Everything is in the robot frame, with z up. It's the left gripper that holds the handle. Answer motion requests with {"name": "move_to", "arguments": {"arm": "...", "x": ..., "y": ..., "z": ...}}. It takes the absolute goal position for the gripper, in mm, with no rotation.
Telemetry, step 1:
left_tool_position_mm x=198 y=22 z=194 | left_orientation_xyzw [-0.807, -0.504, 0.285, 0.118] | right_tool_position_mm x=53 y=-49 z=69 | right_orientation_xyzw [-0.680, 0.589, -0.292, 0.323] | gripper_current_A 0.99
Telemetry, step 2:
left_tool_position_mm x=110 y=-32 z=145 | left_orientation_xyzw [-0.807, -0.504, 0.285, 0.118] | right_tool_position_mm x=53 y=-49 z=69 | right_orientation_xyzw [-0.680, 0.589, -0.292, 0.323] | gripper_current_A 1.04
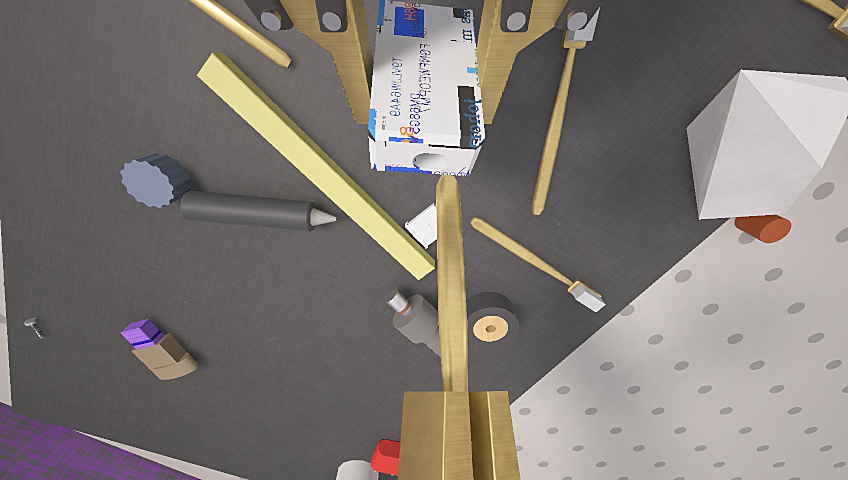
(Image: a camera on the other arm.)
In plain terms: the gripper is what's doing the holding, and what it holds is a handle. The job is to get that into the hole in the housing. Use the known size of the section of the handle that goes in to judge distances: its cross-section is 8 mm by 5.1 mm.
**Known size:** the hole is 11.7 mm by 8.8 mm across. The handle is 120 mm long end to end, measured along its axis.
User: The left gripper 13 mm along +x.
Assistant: {"name": "move_to", "arguments": {"arm": "left", "x": 123, "y": -32, "z": 145}}
